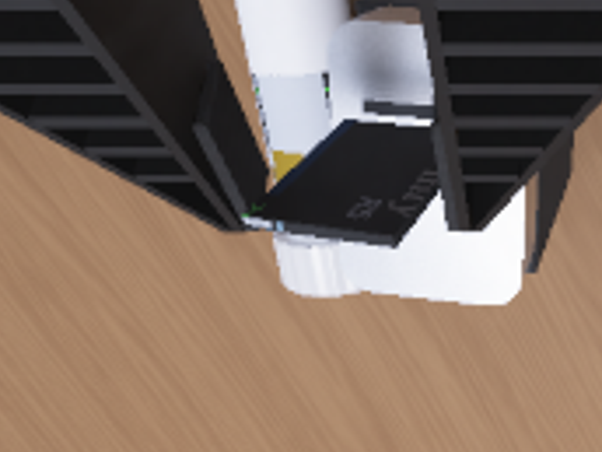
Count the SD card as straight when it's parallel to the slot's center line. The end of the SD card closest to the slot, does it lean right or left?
It leans right.
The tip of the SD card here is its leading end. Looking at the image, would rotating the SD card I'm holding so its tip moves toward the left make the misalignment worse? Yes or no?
No
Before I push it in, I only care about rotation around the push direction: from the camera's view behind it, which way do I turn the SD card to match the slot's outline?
Clockwise
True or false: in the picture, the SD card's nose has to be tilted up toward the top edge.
False
